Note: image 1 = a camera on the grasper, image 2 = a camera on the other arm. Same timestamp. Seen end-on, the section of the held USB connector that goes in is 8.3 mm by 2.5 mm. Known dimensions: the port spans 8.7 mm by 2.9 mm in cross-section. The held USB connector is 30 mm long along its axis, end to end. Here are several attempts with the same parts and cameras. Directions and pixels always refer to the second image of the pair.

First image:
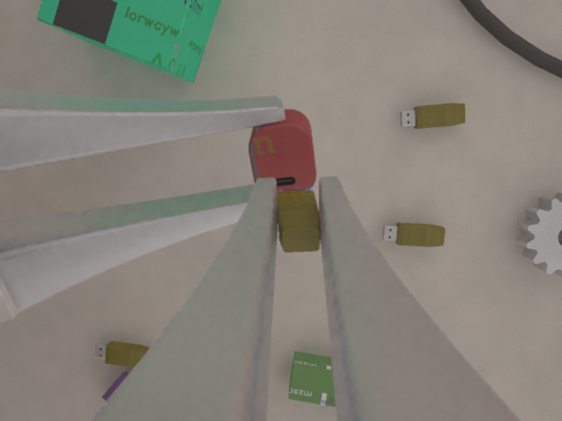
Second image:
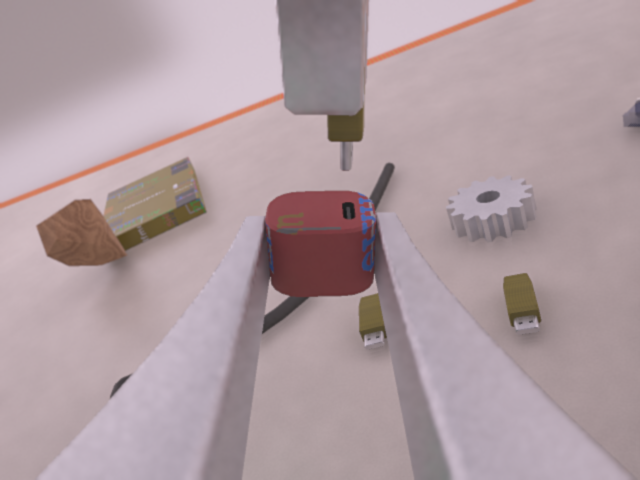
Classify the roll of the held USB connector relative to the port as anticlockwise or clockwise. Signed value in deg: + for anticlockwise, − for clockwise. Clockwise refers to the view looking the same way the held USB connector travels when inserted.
-6
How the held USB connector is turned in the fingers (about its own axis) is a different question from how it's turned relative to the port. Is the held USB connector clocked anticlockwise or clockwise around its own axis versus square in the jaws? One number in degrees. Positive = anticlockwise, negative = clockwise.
0
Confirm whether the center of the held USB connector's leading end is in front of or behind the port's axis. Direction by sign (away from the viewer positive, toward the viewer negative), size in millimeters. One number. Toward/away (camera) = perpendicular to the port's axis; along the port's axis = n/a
4.0

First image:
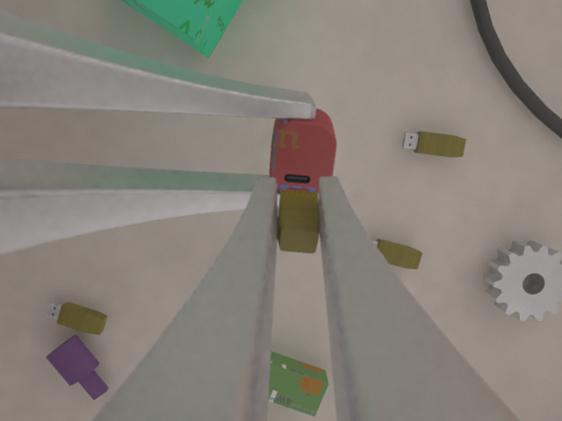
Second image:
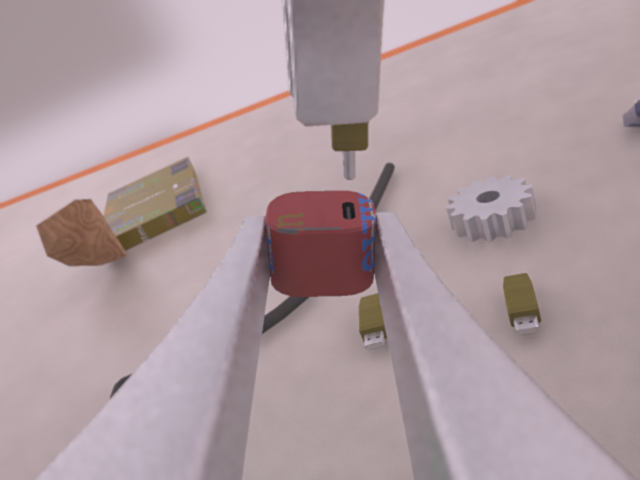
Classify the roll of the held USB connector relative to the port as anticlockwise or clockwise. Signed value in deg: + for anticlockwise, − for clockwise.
0
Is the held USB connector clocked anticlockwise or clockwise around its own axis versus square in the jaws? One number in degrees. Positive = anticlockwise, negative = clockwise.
-6
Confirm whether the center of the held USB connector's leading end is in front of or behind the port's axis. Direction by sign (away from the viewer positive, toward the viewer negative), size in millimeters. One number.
0.1

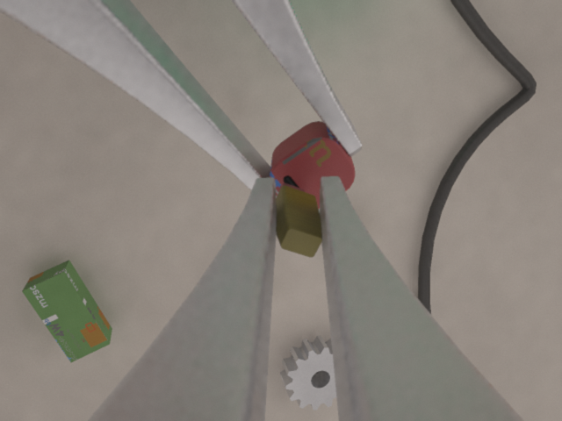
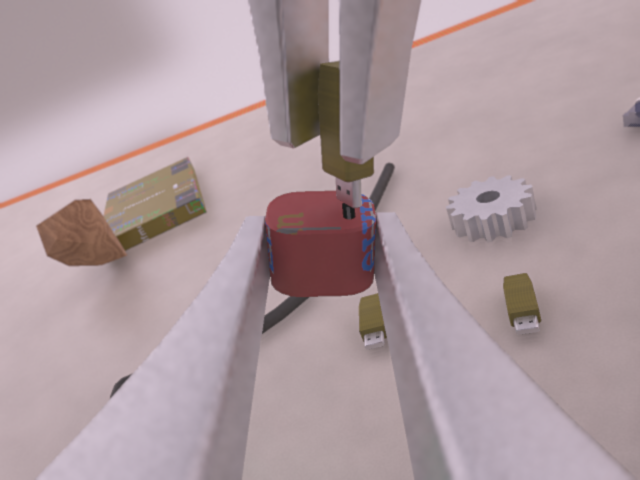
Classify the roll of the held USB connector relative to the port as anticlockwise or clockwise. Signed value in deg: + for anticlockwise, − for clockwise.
31
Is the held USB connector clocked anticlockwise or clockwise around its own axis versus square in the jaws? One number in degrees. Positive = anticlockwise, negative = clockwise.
-24
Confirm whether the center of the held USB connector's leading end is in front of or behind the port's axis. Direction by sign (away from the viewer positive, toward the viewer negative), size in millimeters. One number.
0.0

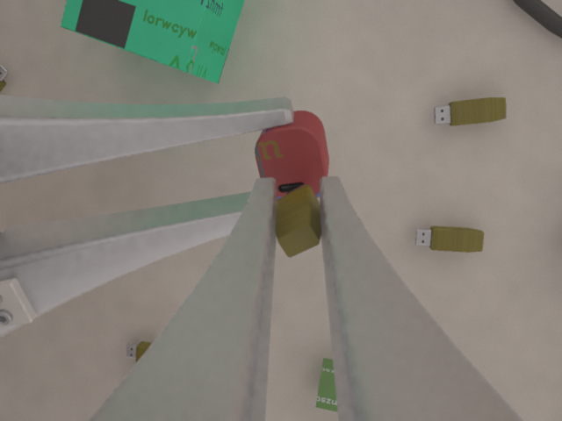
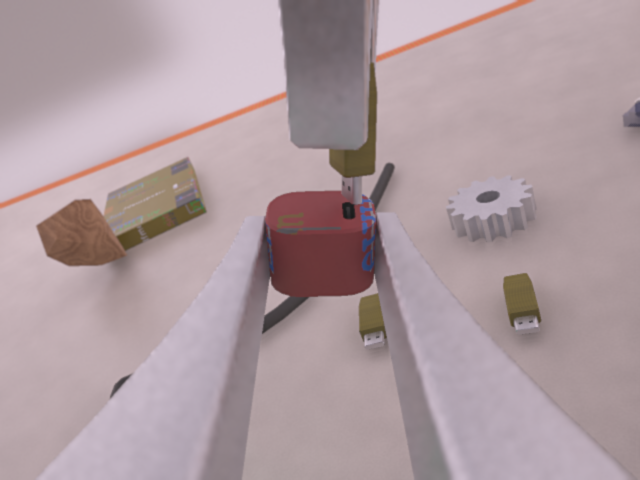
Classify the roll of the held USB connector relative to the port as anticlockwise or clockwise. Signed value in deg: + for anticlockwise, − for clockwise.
18
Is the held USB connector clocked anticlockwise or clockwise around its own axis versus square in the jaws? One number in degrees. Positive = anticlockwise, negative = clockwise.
28
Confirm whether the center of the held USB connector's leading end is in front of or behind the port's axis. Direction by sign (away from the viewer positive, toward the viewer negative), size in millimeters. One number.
2.1

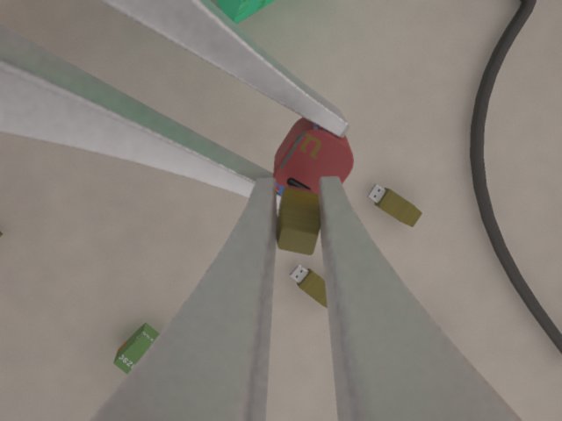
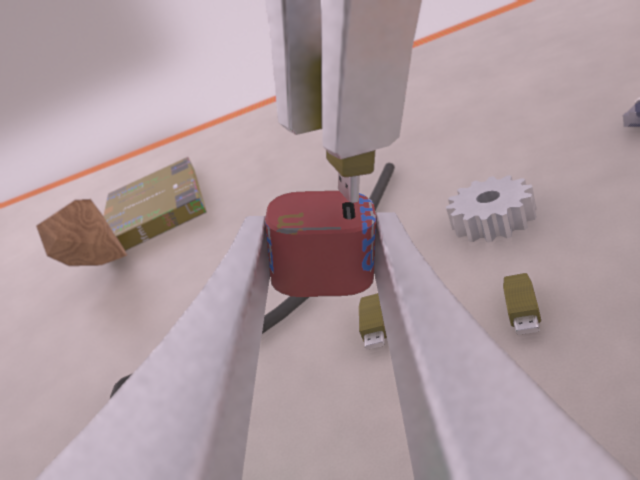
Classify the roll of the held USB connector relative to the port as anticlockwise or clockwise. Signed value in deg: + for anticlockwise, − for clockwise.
20
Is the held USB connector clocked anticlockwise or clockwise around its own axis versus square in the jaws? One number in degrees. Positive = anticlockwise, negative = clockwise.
-14
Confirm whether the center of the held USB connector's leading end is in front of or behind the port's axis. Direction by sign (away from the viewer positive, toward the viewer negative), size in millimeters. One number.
0.0
